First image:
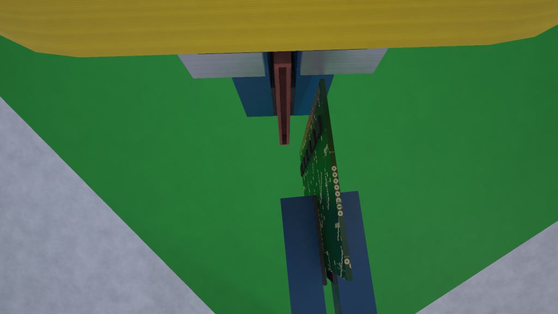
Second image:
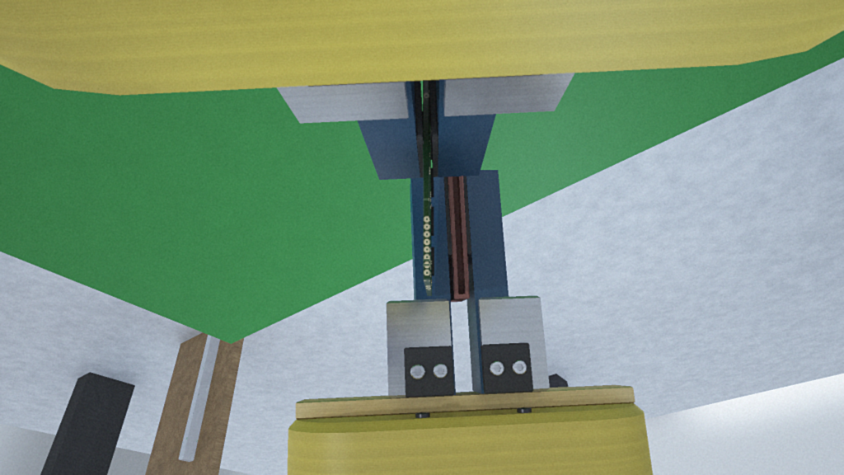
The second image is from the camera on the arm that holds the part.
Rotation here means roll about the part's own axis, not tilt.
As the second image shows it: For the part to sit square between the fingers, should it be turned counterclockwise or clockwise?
Counterclockwise
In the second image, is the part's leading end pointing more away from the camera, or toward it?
Away
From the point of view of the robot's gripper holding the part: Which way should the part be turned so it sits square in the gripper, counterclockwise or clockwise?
Counterclockwise
